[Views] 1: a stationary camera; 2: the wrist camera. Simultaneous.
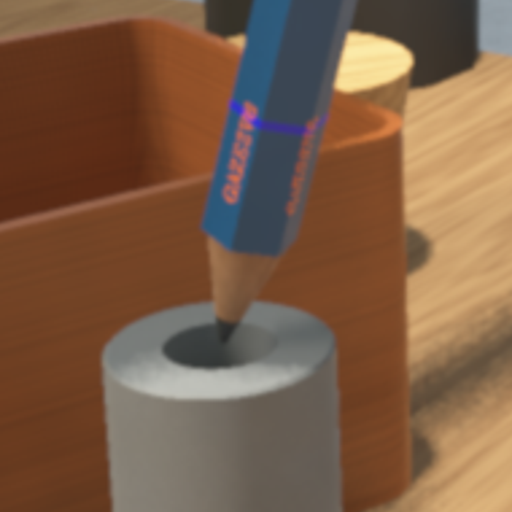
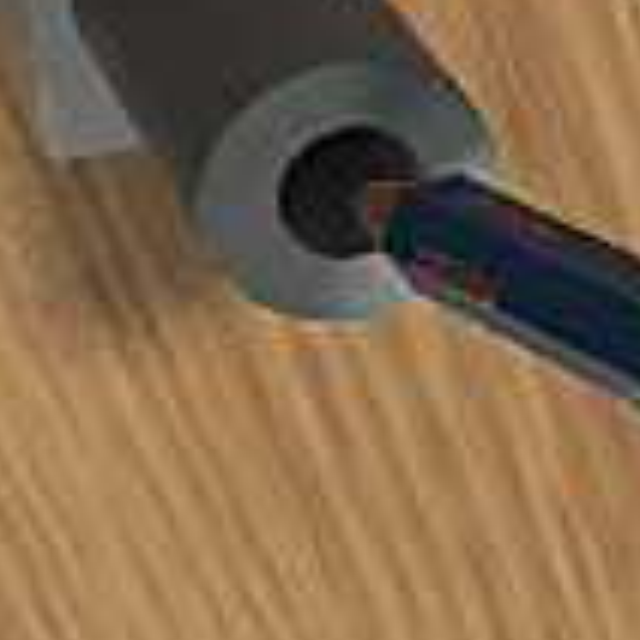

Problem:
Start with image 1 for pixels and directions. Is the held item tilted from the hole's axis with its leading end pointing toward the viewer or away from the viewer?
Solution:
Away
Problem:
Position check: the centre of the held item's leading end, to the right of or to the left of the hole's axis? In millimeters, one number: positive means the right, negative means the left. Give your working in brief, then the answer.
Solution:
Leading end at (222, 340), hole at (220, 345)
Gap along the axis ≈ 0.3 mm
Pushed straight in, it lands at (223, 343)
Its miss has a component of 3.0 px to the right
Scale that way ≈ 8.94 px/mm
Offset = 3.0 / 8.94 = 0.3 mm
Answer: 0.3
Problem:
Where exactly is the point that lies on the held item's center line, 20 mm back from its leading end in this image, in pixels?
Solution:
(260, 187)
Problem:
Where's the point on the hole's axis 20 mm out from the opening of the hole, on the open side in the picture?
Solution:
(211, 180)
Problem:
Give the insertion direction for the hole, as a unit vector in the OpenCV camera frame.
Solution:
[-0.01, 0.95, 0.31]
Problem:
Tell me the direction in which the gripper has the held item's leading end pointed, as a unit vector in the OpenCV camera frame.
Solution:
[-0.28, 0.89, 0.37]
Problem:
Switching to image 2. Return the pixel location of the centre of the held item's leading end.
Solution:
(349, 189)
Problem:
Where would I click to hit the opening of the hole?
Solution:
(352, 193)
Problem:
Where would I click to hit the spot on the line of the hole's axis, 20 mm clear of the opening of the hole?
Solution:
(423, 296)
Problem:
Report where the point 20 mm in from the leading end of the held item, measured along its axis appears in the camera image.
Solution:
(474, 250)
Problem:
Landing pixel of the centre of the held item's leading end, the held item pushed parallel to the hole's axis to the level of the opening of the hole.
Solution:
(348, 187)
